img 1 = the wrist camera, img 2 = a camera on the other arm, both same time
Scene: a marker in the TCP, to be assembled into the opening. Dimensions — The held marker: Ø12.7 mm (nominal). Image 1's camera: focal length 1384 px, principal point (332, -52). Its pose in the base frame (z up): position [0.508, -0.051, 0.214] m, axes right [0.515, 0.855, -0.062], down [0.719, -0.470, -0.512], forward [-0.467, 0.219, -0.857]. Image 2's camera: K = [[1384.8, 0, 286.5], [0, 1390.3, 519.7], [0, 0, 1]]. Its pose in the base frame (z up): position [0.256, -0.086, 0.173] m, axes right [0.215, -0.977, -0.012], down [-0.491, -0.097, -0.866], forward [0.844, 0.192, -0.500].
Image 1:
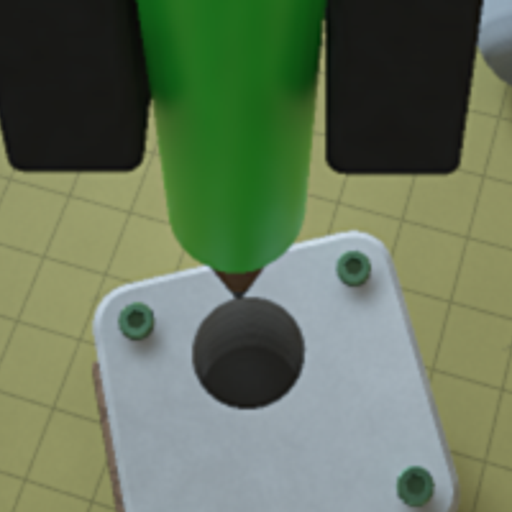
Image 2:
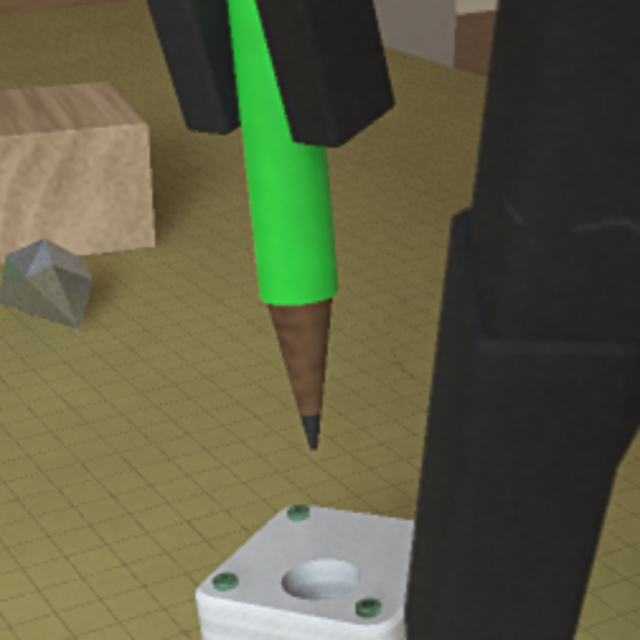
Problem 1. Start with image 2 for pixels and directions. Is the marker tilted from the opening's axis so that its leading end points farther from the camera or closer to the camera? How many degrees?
1° closer
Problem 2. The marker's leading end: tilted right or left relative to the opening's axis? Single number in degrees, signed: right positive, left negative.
-1
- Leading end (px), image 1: (238, 293)
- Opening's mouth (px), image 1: (248, 351)
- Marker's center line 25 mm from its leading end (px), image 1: (237, 213)
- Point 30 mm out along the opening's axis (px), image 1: (246, 269)
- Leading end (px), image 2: (313, 449)
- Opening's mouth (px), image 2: (320, 579)
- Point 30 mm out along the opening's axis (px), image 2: (303, 422)
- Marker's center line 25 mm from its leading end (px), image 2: (300, 305)
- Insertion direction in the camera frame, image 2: [0.11, 0.89, 0.45]
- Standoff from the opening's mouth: 25.0 mm
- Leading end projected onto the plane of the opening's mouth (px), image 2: (327, 578)
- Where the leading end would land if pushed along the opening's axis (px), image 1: (241, 359)
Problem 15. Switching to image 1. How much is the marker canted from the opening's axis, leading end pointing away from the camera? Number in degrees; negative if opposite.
2
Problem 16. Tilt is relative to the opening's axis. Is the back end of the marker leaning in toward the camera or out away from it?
toward
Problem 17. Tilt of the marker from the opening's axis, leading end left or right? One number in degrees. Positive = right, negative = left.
0
